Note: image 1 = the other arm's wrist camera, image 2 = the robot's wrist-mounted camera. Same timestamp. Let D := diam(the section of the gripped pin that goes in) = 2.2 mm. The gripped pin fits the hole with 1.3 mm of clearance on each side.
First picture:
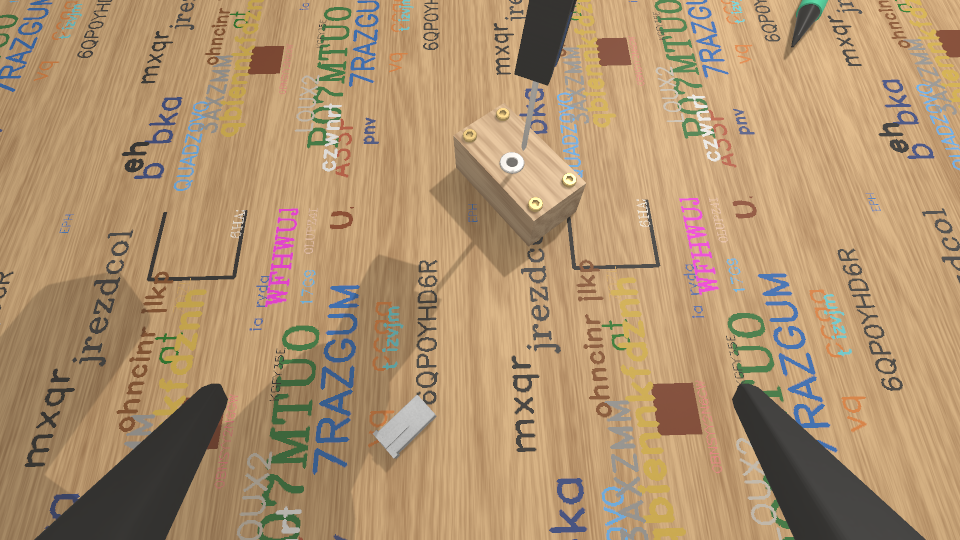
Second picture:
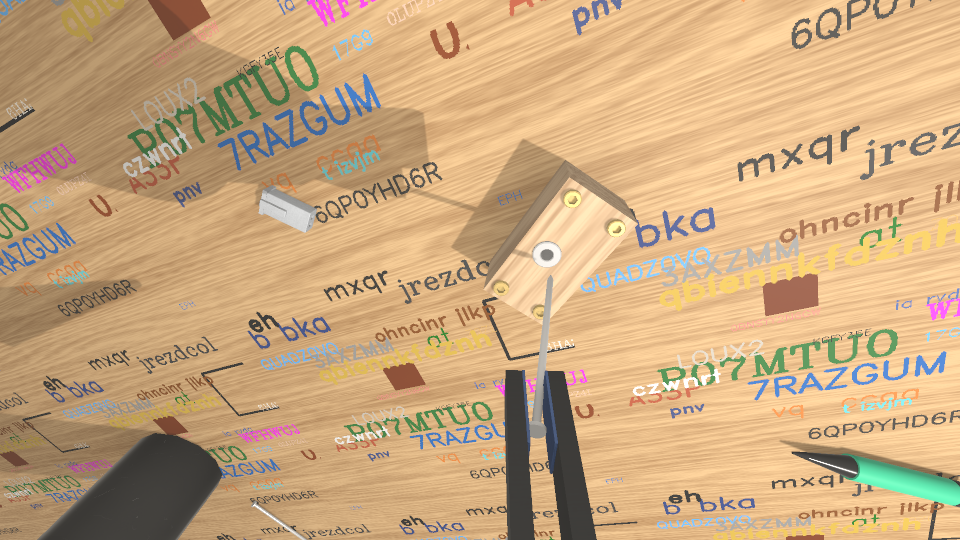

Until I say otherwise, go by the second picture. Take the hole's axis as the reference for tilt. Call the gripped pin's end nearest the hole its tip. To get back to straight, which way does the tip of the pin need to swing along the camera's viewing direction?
Away from the camera
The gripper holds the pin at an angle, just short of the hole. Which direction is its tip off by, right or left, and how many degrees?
Right, 4 degrees
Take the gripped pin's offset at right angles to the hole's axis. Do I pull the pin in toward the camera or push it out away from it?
Pull it in toward the camera, 4 mm.
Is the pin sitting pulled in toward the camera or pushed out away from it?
Pushed out away from the camera, 4 mm.
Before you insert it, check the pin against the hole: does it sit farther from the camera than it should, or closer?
Farther
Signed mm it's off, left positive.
-1 mm
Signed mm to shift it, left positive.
1 mm
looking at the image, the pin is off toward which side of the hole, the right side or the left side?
the right side
